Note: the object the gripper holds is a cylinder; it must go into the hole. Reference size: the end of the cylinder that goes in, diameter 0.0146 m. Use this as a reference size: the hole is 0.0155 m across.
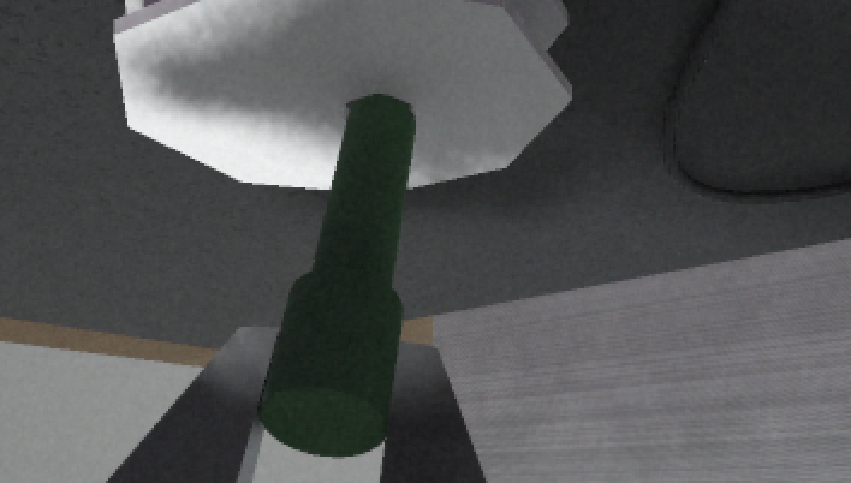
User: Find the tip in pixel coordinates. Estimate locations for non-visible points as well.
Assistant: [382, 121]
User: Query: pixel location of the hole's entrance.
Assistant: [378, 114]
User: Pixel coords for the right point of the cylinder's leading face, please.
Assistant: [413, 124]
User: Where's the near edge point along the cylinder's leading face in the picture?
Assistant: [384, 95]
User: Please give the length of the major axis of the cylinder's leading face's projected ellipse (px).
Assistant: 62
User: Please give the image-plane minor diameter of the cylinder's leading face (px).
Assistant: 50
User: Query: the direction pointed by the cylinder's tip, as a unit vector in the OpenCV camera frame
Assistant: [0.08, -0.80, 0.60]
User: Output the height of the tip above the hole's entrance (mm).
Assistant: 5.9
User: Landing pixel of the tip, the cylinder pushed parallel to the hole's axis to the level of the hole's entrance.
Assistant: [382, 95]
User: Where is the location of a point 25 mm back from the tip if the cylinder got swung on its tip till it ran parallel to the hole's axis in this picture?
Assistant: [383, 234]
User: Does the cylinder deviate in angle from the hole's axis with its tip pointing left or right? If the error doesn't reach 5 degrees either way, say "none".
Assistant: Right
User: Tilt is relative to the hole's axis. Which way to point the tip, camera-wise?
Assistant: Toward the camera.
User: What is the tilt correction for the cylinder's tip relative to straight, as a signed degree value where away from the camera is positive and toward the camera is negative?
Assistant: -27°
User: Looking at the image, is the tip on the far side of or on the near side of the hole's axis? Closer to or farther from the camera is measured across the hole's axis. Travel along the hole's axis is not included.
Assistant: Near side
